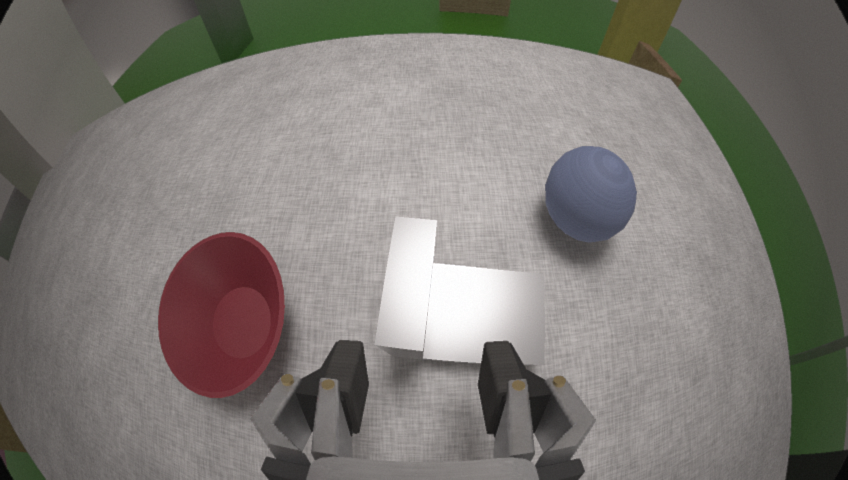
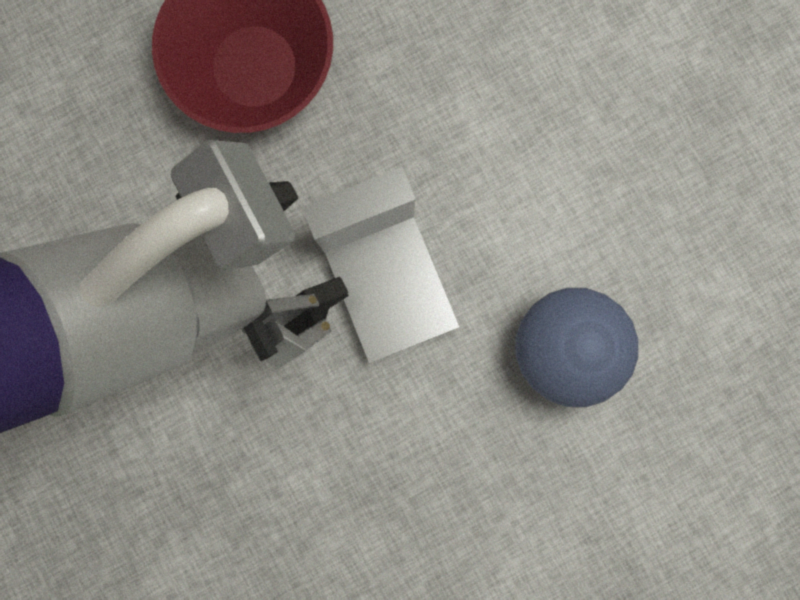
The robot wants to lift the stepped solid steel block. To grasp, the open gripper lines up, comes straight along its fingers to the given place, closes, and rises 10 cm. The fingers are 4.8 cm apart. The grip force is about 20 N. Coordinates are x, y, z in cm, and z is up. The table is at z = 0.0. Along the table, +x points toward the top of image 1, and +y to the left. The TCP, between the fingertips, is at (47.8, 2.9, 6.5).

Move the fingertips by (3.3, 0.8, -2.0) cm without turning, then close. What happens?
It's held firmly, and lifts cleanly.
